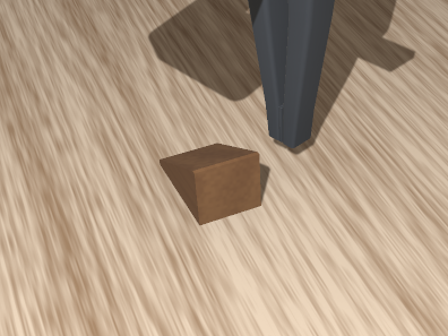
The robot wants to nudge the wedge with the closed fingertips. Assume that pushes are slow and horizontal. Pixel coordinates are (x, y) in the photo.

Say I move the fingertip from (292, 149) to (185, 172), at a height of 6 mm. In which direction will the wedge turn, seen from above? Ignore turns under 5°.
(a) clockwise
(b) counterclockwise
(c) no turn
b

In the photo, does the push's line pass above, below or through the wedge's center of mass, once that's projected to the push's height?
Above it

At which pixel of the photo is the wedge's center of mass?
(213, 175)
